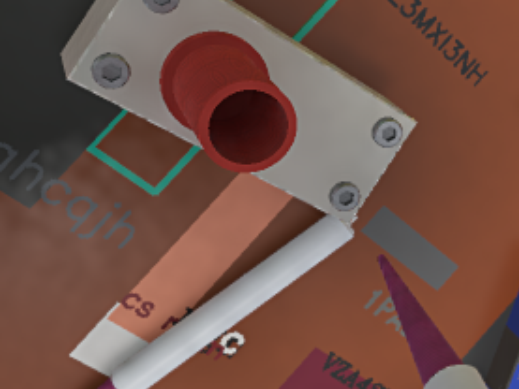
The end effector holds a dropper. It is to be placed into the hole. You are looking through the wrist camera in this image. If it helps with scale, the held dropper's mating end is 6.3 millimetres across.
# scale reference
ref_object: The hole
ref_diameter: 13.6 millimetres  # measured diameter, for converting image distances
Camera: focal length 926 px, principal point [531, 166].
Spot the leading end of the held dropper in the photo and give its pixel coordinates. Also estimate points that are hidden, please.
[381, 257]

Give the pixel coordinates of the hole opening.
[249, 127]

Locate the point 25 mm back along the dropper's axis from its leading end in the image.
[440, 368]

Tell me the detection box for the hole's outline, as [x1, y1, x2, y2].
[208, 90, 288, 164]

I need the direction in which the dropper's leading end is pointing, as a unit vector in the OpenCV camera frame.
[-0.44, -0.53, 0.73]

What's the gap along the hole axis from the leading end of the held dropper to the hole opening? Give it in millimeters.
33.5 mm

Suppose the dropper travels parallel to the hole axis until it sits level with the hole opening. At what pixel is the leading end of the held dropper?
[319, 183]

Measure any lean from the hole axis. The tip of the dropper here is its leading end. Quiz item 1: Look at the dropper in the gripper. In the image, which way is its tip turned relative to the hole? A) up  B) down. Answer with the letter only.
A

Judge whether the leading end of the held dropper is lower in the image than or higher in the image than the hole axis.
Lower

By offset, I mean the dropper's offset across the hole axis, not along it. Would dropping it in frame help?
No

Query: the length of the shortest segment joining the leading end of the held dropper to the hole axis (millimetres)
17.1 mm

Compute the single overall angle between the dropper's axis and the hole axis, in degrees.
13 degrees
